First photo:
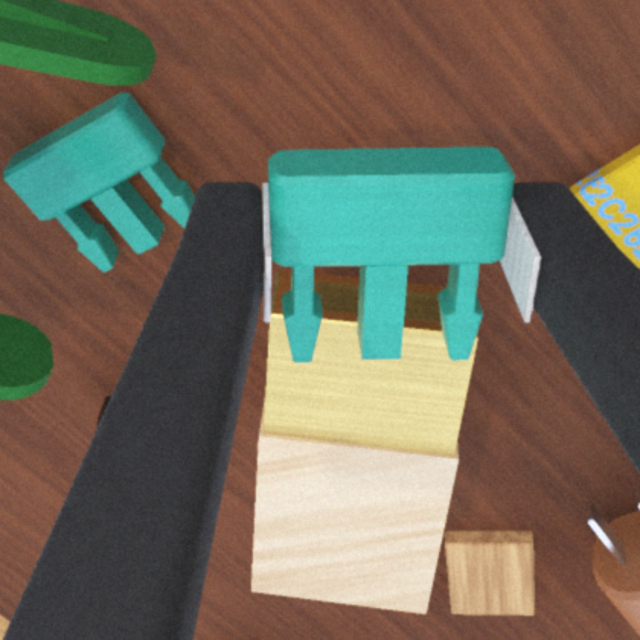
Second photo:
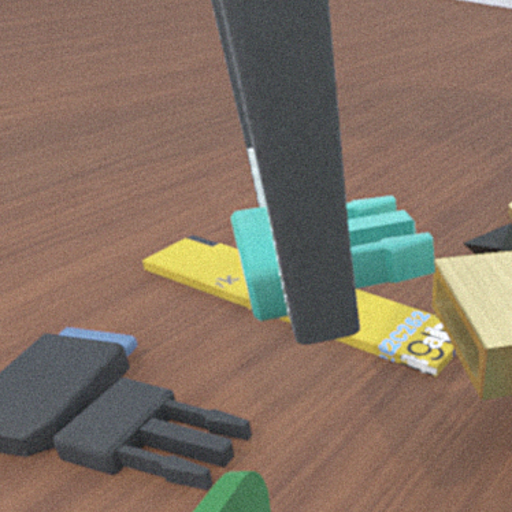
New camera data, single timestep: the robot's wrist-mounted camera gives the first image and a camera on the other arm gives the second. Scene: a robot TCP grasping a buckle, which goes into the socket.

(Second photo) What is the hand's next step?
Tilt the buckle's tail end 5° up in the image, pivoting on its leading end. Turn it 7° clockwise, as seen from its tail end. Shift the buckle 20.4 mm down in the image and 12.6 mm away from the camera. Then guide it straight in.
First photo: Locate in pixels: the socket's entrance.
(373, 301)
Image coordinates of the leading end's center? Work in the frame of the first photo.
(378, 347)
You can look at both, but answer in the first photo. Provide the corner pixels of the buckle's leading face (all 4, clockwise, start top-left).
(290, 334), (460, 332), (469, 360), (292, 362)
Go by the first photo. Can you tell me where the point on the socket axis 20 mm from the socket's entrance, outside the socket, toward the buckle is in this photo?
(385, 211)
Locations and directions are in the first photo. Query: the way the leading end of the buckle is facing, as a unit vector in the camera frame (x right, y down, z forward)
[0.02, 0.88, 0.48]
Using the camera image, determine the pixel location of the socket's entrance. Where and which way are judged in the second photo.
(455, 325)
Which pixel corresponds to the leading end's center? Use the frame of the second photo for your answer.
(411, 231)
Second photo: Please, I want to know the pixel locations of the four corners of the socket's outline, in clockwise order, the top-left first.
(436, 275), (480, 351), (476, 381), (435, 303)
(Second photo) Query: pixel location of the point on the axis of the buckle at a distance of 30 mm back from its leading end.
(257, 260)
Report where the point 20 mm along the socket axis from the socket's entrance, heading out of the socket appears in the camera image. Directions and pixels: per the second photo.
(367, 336)
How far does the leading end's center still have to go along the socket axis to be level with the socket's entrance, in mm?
10.5 mm
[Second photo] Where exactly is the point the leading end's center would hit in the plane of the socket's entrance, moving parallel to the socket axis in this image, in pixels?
(462, 227)
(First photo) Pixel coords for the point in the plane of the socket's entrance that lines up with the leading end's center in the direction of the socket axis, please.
(371, 395)
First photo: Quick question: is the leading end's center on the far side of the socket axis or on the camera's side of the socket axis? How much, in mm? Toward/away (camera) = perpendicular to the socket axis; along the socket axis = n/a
Camera's side, 23.9 mm
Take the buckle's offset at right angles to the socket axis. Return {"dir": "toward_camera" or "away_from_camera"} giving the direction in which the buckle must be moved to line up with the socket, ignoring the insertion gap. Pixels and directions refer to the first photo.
{"dir": "away_from_camera"}
